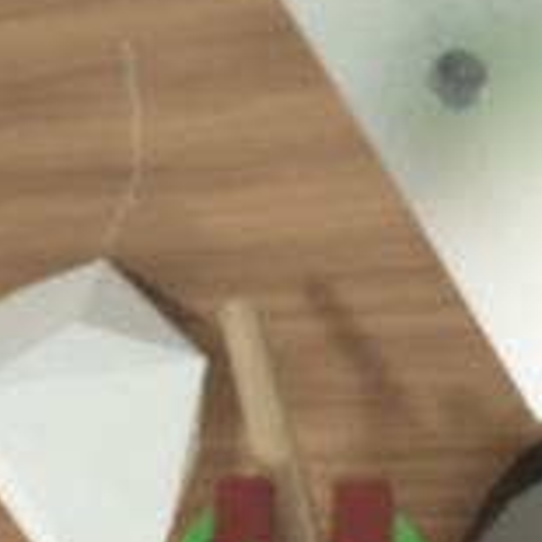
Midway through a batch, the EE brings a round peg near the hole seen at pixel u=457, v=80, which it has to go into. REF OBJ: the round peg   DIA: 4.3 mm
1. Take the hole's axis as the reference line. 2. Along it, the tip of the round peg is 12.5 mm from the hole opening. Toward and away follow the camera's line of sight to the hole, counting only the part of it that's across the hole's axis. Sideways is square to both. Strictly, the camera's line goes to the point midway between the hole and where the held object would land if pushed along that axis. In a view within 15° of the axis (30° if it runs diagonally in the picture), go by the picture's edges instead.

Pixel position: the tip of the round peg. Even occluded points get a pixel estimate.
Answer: [239, 308]
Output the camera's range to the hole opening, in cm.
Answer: 12.8 cm
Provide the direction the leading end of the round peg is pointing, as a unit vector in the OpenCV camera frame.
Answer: [-0.23, -0.82, 0.52]
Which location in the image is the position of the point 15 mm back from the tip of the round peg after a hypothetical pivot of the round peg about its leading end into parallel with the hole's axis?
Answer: [198, 385]
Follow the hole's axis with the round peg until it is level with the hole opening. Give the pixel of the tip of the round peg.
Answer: [267, 254]
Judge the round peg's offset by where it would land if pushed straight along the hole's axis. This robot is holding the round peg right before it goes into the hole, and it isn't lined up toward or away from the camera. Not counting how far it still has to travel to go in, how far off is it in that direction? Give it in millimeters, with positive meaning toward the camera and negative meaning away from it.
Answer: -28.2 mm
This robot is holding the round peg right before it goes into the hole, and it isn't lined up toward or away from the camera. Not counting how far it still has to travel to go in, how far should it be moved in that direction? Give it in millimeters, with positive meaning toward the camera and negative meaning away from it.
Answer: +28.2 mm
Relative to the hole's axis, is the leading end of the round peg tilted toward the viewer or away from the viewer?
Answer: toward
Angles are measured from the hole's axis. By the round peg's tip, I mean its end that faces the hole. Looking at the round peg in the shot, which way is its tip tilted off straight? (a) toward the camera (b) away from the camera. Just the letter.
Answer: a
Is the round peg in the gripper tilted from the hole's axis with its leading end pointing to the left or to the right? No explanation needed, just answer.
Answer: left
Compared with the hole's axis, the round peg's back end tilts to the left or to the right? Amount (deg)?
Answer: 32° right
